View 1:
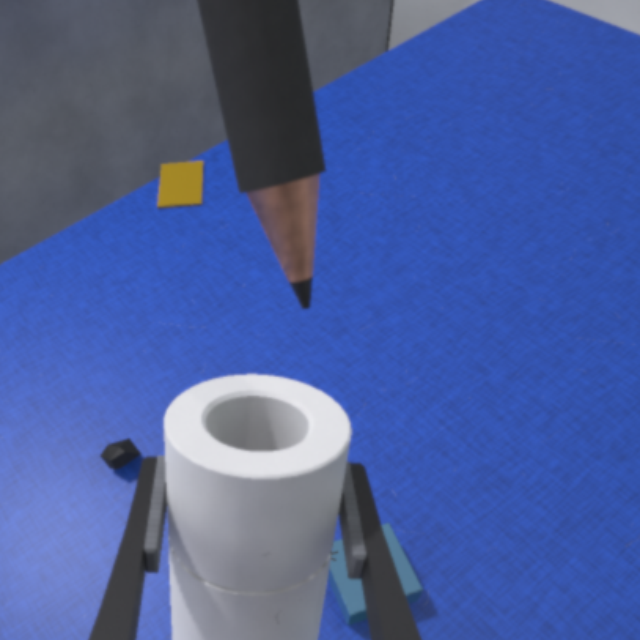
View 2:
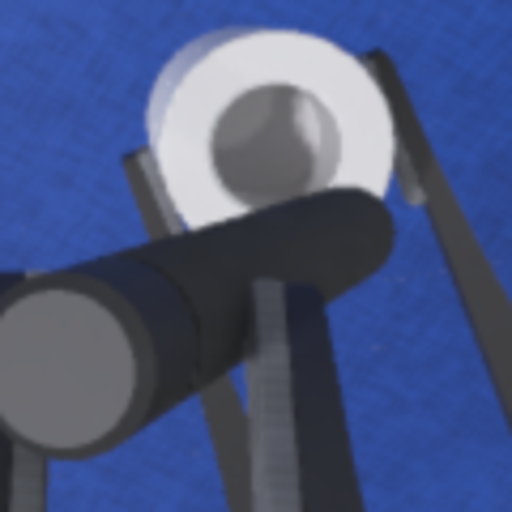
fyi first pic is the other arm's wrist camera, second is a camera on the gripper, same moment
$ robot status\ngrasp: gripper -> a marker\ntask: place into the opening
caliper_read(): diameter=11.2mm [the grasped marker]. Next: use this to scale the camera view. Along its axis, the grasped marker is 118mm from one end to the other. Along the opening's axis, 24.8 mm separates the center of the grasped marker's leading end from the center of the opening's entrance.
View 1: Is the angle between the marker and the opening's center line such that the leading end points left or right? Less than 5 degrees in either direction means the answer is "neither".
Right

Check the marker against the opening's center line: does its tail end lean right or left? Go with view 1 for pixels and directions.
Left

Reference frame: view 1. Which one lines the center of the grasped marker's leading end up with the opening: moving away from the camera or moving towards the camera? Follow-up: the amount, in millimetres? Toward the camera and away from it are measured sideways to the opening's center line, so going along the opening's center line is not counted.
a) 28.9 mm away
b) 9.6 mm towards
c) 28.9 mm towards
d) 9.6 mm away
d

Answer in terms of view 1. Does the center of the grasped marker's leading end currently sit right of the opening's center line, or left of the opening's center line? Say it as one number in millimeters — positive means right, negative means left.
6.1

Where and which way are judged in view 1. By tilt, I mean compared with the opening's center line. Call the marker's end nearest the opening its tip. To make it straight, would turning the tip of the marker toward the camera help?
No

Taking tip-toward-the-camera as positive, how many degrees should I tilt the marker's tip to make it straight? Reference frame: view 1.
-8 degrees

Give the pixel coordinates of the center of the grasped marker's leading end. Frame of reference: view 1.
(306, 307)

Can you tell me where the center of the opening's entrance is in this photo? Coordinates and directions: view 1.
(257, 418)

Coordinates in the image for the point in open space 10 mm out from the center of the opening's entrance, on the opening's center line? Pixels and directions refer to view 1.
(260, 367)

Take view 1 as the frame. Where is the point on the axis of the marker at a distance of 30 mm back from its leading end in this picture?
(259, 62)

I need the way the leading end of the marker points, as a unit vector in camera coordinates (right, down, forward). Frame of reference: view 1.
[0.24, 0.88, 0.40]

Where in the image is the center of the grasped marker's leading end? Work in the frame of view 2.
(368, 223)

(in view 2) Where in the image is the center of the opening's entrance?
(277, 148)

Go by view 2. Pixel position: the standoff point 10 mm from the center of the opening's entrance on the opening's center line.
(285, 154)

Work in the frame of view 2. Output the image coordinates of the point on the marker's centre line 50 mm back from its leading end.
(289, 260)

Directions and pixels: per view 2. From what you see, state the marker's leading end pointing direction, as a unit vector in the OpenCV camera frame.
[0.31, -0.06, 0.95]

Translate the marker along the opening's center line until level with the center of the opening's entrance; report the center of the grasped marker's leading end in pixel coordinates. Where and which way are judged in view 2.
(340, 200)

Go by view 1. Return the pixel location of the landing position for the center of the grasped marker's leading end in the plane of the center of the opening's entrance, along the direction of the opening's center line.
(291, 454)
